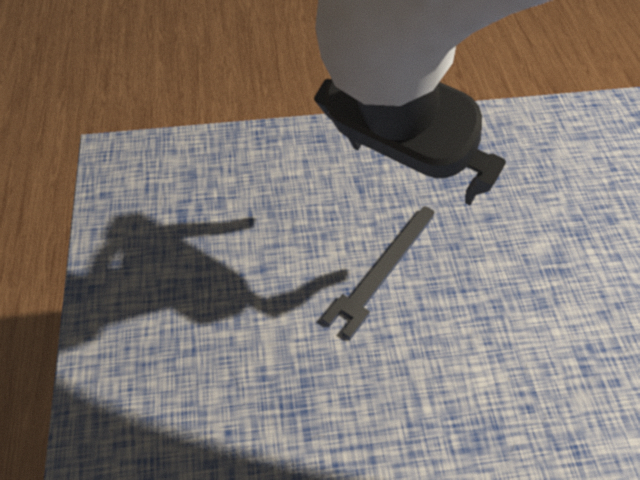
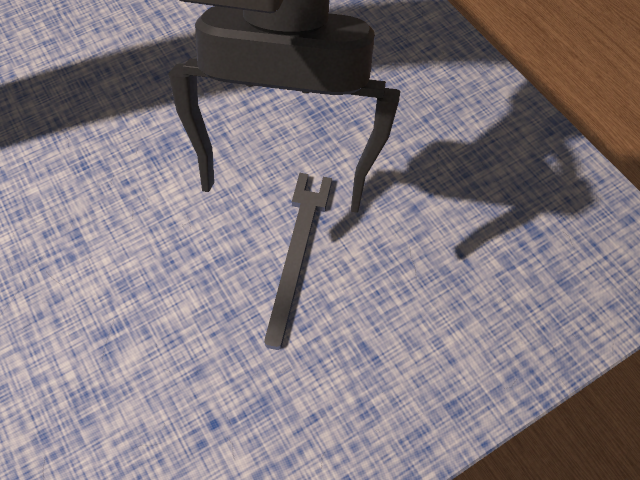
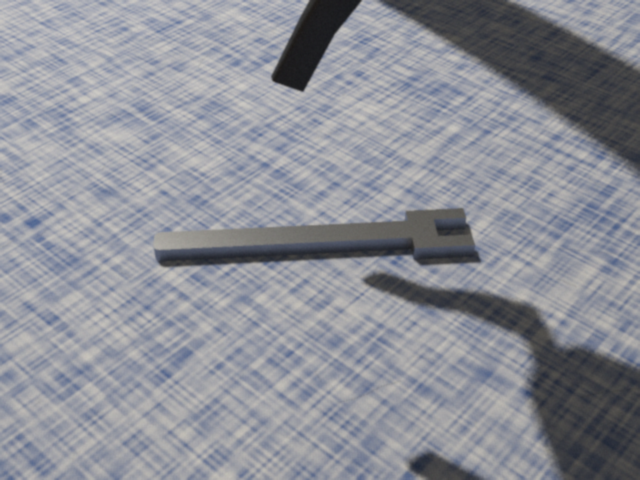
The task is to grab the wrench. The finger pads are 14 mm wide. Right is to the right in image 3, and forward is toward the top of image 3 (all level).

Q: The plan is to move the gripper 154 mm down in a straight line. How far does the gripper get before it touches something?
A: About 133 mm
